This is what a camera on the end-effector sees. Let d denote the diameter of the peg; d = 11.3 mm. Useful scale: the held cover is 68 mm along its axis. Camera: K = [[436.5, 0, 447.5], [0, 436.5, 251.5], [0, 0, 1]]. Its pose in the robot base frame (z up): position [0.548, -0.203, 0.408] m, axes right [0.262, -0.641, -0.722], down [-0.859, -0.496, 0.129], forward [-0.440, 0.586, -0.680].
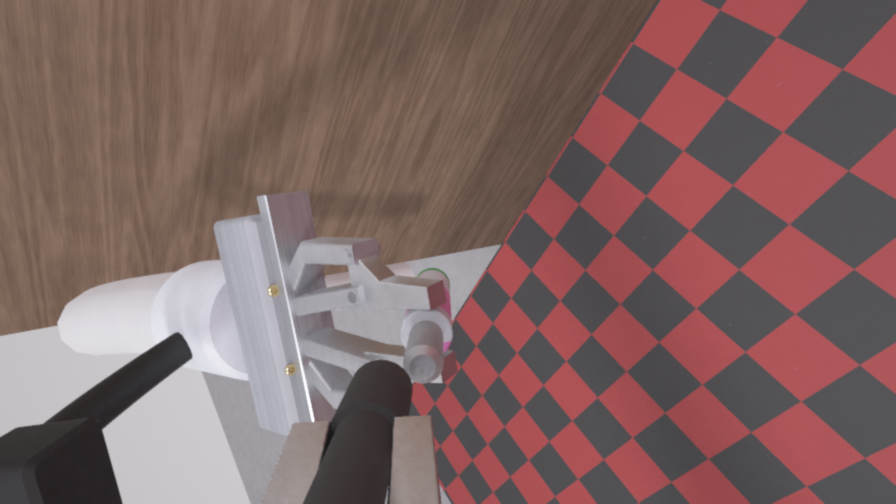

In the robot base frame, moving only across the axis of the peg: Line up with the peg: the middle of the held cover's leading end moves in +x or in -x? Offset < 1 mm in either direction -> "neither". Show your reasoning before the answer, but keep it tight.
Move right ≈ 9.6 mm, along [0.05, -0.71, -0.70]
Move away from the camera ≈ -7.7 mm, along [-0.95, -0.26, 0.19]
x: 9.6 × 0.05 + -7.7 × -0.95 = 7.8 mm
Answer: +x
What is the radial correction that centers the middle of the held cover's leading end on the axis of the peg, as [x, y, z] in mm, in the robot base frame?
[7.8, -4.8, -8.2]
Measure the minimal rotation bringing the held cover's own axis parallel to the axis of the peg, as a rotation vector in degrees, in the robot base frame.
[0, 0, 0]
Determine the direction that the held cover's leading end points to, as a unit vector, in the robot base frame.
[-0.32, 0.65, -0.68]
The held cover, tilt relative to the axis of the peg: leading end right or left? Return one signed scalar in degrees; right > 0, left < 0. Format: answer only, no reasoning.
0
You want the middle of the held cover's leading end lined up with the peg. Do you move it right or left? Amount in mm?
9.6 mm right
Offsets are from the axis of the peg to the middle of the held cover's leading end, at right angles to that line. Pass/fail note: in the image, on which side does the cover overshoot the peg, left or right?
Left
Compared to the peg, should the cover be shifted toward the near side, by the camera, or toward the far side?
Toward the near side, 7.7 mm.
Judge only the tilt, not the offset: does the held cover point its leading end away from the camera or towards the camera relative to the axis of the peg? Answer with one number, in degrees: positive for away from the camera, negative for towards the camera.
0
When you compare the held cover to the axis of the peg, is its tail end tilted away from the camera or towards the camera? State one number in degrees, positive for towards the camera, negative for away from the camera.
0
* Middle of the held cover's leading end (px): x=381, y=389
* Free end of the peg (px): x=422, y=367
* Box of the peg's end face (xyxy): [409, 354, 435, 379]
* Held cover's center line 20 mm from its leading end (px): x=369, y=428
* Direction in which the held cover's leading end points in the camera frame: [-0.01, -0.14, 0.99]
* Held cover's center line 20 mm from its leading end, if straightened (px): x=369, y=429
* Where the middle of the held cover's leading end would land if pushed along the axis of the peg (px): x=382, y=386
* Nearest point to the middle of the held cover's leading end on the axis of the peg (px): x=422, y=369
